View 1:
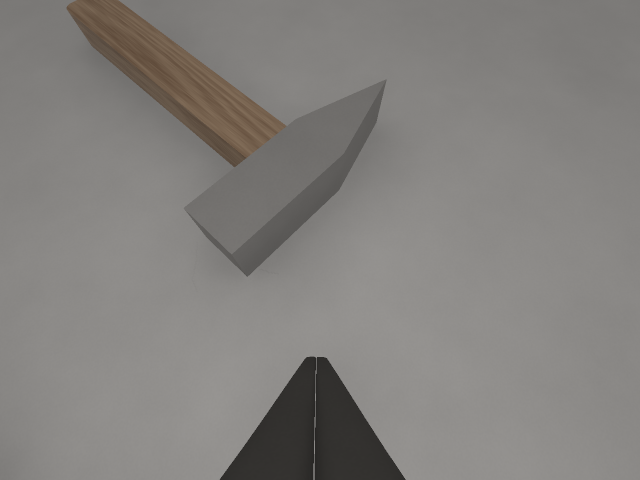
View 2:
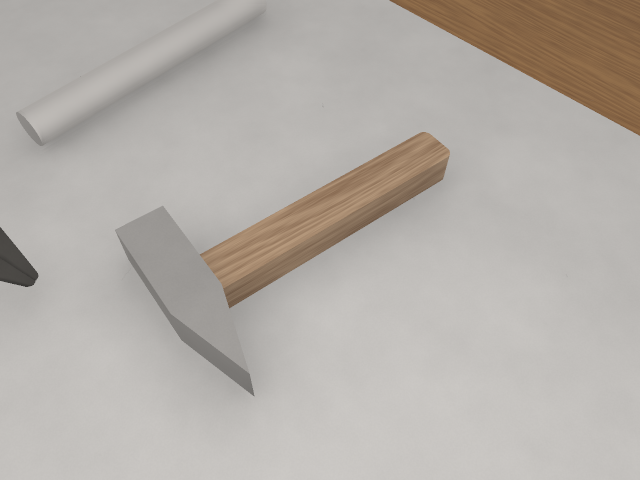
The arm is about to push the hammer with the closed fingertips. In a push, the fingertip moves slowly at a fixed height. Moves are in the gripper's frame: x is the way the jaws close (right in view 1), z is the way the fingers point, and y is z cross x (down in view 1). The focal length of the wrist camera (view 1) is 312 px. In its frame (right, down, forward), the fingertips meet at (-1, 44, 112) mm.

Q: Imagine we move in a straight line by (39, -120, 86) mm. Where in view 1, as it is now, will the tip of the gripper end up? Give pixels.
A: (393, 74)

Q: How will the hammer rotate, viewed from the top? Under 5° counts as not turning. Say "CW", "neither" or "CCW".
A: neither
